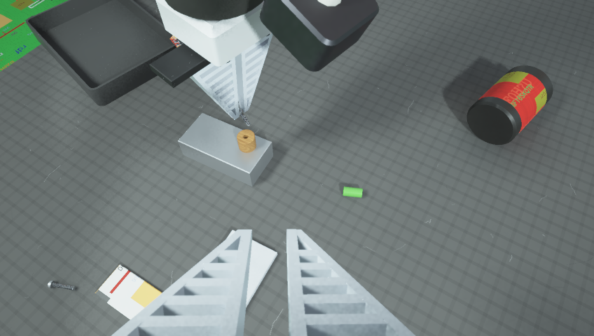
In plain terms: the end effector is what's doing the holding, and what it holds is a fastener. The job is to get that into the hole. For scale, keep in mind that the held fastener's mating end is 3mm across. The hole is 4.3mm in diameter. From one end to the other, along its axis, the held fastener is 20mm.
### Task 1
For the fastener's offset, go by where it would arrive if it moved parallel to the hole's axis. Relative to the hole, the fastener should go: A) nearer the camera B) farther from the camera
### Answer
A
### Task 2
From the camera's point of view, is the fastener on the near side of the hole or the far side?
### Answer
The far side.
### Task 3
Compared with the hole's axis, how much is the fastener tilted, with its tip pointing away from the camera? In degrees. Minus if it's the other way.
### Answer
0.3
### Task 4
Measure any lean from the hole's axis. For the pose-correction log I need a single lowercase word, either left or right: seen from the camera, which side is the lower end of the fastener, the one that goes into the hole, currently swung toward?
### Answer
right
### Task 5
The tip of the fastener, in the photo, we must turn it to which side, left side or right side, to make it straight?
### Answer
left
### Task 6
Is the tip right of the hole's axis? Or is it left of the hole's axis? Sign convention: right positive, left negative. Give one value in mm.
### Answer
4.3
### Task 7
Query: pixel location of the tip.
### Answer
(248, 124)
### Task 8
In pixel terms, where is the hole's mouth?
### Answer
(245, 136)
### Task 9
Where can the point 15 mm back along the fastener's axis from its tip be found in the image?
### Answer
(241, 113)
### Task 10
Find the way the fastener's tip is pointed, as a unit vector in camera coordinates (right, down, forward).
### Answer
[0.30, 0.48, 0.83]
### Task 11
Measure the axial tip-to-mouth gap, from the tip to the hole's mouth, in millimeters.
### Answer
10.0 mm
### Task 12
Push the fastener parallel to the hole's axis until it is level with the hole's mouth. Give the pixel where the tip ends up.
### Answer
(250, 131)
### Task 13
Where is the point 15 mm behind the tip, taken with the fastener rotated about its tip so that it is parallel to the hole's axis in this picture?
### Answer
(246, 112)
